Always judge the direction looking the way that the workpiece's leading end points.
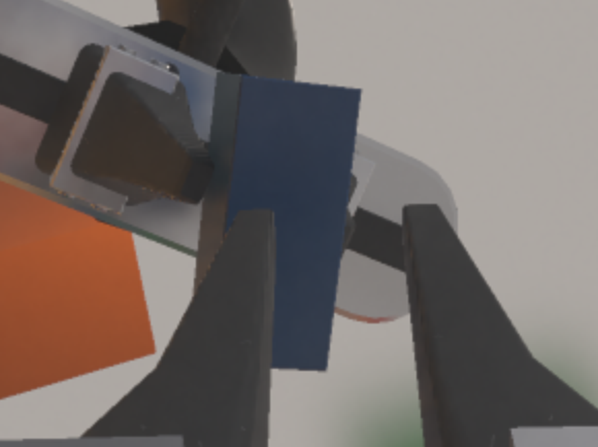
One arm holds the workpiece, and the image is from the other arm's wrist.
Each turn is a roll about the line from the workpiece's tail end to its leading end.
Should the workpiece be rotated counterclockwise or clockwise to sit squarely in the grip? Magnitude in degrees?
counterclockwise, 17°
